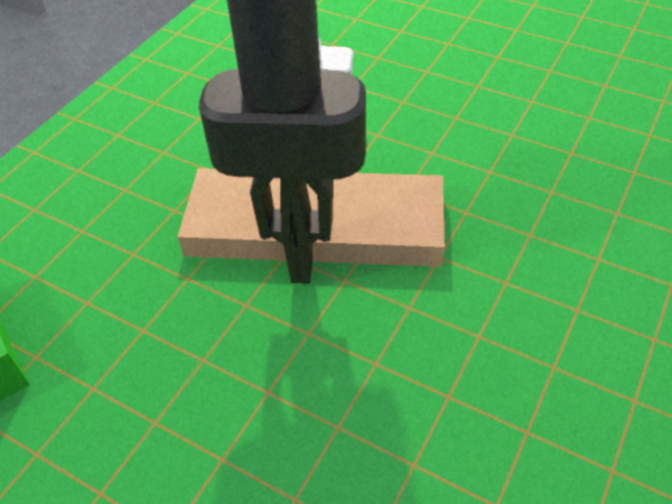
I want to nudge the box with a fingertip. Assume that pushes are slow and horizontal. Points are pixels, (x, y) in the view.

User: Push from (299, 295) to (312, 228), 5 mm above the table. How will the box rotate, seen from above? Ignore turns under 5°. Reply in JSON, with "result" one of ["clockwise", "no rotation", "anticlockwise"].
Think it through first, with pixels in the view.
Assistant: In the view, it goes mostly up.
The center of mass is at (314, 215). Projected to the push's height, it's at (315, 220).
The push's line passes through the center of mass.
Pushing up, through the center of mass, slides it with almost no turn.
Answer: {"result": "no rotation"}
